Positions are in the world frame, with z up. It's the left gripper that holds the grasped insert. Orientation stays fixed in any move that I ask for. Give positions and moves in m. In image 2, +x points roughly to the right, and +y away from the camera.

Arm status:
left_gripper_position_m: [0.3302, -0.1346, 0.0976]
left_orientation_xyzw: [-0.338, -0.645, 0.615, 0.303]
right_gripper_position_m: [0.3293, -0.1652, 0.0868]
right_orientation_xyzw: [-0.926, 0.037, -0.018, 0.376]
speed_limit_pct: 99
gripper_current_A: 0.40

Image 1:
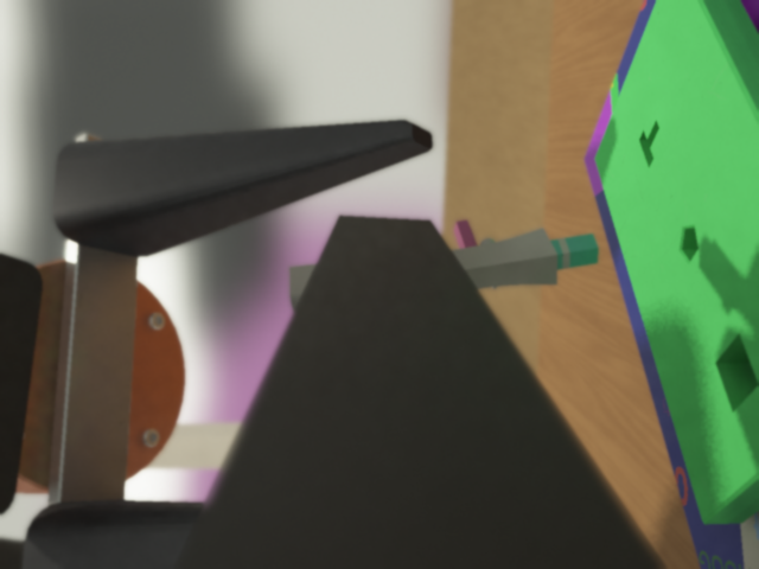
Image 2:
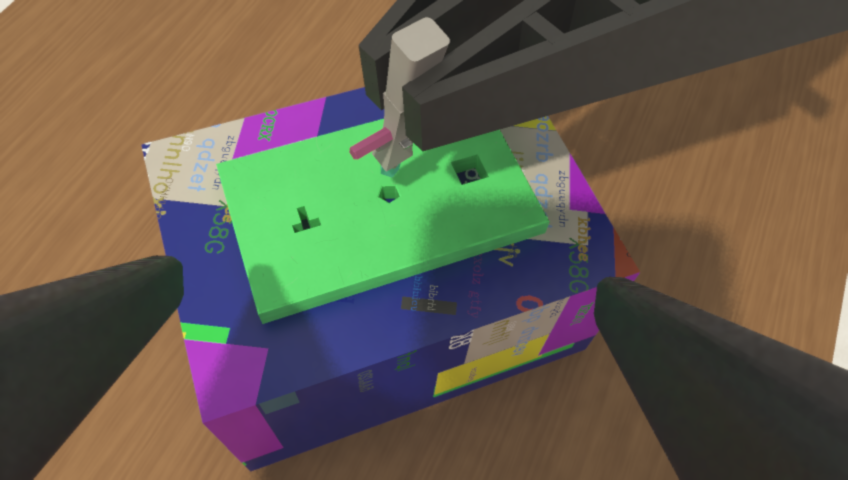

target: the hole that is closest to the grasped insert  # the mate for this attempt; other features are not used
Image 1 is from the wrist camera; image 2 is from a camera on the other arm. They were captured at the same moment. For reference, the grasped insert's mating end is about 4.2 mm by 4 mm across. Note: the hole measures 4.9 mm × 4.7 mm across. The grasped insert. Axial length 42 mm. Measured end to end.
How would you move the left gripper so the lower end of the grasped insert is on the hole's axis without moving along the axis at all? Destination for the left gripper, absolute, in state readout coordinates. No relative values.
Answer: [0.3302, -0.1325, 0.0976]
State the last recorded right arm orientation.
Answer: [-0.926, 0.037, -0.018, 0.376]
